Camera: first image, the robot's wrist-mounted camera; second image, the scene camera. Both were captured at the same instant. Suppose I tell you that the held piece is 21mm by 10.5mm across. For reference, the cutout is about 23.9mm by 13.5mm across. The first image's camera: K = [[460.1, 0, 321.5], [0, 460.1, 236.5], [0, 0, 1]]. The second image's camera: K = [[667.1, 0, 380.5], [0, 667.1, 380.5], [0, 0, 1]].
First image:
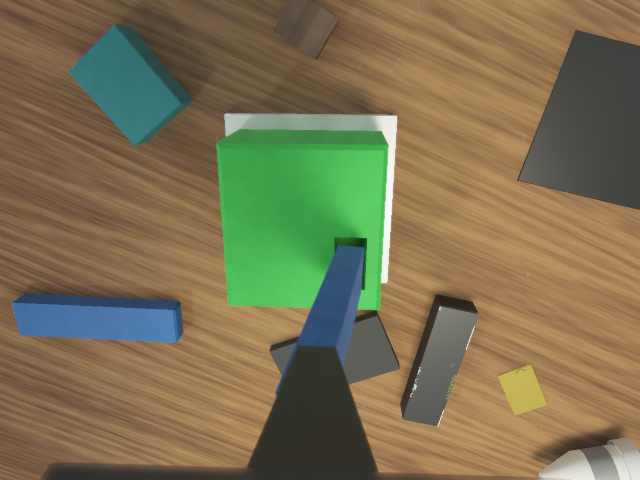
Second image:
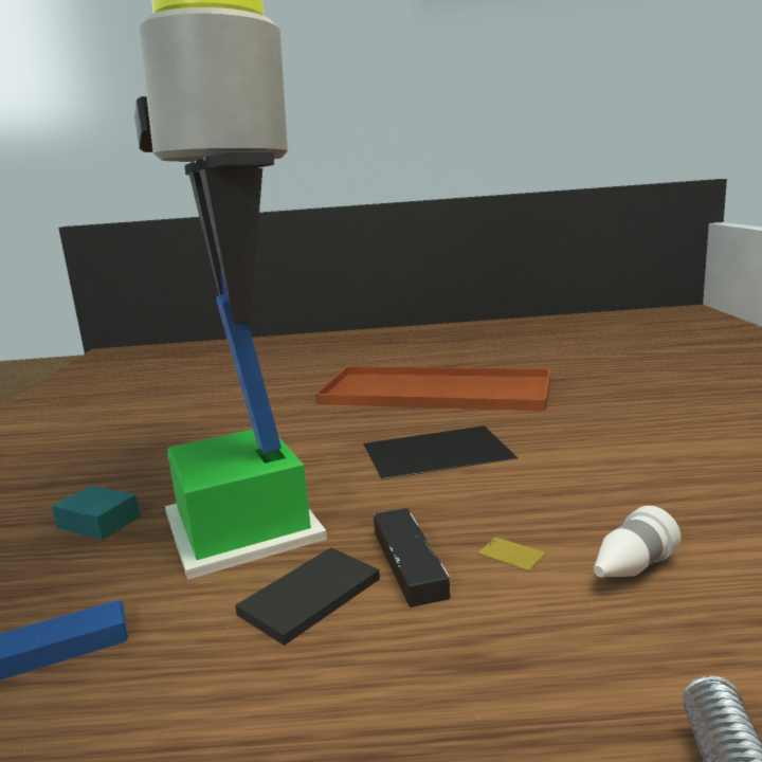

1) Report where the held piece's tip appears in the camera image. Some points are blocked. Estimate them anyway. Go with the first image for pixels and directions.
(350, 268)

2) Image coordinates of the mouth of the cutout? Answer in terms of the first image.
(350, 264)

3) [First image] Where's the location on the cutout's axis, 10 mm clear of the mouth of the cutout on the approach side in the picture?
(350, 274)

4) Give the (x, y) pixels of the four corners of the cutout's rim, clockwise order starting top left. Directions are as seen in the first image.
(334, 237), (367, 237), (365, 289), (333, 289)

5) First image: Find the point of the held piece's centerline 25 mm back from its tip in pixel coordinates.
(341, 296)

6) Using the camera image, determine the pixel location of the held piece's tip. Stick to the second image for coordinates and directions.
(269, 446)

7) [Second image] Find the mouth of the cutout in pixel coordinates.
(270, 453)

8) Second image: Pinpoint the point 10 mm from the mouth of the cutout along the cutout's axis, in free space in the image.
(268, 438)

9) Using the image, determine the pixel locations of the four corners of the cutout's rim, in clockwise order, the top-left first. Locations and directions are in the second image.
(254, 449), (275, 445), (286, 458), (264, 463)

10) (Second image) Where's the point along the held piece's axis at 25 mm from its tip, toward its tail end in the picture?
(258, 408)

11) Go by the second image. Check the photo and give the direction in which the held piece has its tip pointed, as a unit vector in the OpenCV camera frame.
[0.19, 0.92, 0.34]

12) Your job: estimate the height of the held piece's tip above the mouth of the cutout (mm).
5

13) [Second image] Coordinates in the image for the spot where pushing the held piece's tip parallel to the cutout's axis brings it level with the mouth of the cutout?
(270, 453)

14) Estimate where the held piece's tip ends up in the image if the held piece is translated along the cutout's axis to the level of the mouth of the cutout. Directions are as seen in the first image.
(350, 263)

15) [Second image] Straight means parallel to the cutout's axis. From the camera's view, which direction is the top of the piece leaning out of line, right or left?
Left

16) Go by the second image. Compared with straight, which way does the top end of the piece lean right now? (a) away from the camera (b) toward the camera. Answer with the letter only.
b

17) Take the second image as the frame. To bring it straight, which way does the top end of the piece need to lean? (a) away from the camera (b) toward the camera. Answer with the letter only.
a

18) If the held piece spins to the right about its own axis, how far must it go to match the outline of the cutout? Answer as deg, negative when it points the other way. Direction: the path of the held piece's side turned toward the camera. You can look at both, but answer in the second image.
2

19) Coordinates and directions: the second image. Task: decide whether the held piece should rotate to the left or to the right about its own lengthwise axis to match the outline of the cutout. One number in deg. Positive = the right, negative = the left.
2

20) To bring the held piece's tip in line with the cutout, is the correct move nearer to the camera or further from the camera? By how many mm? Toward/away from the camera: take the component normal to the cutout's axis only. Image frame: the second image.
0 mm
